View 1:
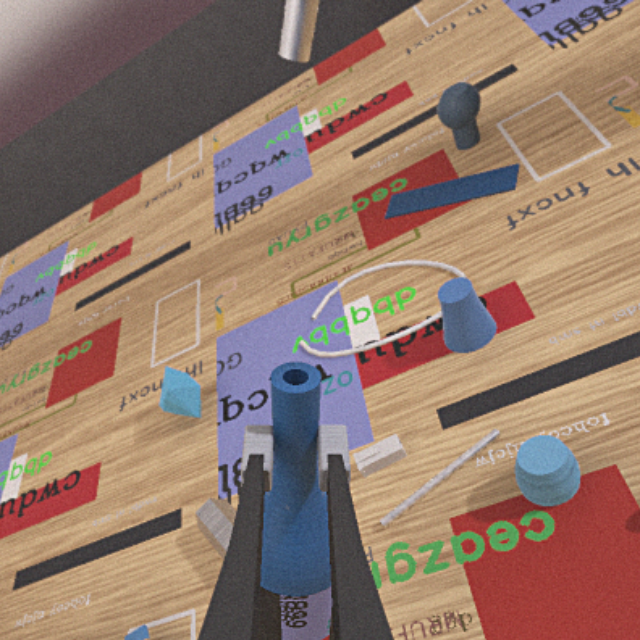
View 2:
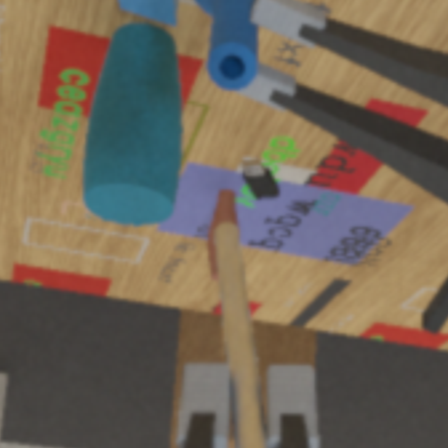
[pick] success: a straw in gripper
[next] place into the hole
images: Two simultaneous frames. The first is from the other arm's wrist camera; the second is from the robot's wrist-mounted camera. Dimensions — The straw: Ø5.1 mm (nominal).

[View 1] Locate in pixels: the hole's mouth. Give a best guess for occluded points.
[295, 376]
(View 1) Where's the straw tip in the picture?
[294, 56]
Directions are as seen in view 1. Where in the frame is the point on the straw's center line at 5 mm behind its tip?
[299, 20]
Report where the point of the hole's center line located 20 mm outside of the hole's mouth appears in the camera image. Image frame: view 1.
[295, 306]
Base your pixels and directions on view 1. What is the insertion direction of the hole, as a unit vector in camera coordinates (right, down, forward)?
[0.00, 0.70, 0.71]
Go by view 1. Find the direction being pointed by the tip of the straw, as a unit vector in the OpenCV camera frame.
[-0.18, 0.67, 0.72]
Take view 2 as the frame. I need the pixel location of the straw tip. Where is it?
[226, 233]
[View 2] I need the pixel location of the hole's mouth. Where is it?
[232, 67]
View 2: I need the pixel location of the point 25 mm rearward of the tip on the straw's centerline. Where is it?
[234, 296]
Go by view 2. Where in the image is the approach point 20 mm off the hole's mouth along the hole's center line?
[229, 108]
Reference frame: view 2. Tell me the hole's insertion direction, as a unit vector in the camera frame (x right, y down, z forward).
[0.03, -0.74, 0.68]
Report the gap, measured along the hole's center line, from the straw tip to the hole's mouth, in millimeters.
68.2 mm
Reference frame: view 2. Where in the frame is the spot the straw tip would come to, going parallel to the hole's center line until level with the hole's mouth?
[237, 70]
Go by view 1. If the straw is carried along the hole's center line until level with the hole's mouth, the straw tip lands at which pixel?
[294, 380]
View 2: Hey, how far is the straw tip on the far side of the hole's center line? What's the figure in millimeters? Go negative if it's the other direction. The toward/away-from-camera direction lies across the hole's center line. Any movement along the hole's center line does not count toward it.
0.7
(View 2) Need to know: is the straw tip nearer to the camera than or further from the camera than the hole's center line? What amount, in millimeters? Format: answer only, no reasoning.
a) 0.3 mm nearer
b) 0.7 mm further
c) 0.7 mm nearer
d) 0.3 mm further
b
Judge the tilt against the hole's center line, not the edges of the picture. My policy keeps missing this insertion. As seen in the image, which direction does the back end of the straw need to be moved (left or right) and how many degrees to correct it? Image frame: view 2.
Left, 5 degrees
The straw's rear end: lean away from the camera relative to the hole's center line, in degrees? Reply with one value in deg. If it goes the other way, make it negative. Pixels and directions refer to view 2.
-9
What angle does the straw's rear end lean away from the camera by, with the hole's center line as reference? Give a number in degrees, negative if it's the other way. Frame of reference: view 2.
-9
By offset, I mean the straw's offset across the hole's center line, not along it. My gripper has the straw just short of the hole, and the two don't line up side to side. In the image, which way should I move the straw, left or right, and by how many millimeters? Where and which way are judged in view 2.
Left, 1.3 mm
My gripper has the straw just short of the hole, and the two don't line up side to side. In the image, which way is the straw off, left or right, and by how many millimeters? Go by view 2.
Right, 1.3 mm
